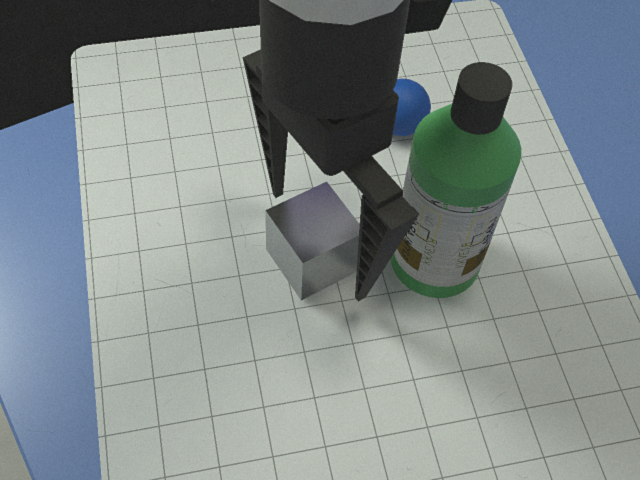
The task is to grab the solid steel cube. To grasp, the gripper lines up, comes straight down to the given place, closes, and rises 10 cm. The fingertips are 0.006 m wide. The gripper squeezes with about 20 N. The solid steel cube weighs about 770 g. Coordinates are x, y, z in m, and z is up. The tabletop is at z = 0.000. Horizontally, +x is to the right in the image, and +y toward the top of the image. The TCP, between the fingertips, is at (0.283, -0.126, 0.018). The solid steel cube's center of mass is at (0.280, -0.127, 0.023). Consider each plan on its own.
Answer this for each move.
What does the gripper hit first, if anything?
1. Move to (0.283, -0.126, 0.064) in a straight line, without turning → Nothing
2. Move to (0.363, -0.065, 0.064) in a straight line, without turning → The bottle
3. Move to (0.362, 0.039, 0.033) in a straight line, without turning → The bottle
